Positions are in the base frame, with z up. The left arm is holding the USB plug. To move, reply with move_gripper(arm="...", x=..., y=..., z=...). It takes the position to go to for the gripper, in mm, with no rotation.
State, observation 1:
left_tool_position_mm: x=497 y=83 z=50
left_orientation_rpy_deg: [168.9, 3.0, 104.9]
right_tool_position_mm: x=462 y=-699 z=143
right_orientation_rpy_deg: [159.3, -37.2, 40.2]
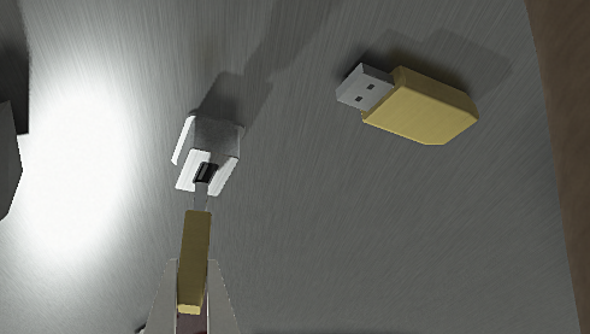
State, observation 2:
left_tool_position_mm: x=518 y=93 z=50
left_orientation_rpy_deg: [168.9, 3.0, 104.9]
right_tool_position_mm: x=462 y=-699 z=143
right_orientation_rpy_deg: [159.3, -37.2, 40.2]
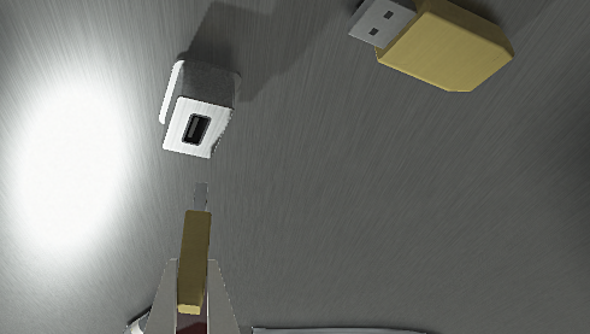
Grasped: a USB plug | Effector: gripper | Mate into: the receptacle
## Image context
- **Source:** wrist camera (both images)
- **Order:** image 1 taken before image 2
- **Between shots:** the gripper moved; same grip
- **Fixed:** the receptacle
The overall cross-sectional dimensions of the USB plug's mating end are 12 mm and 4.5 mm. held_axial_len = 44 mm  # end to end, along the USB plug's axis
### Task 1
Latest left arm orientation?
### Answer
[168.9, 3.0, 104.9]
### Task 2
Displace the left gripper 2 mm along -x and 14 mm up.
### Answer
move_gripper(arm="left", x=516, y=93, z=64)
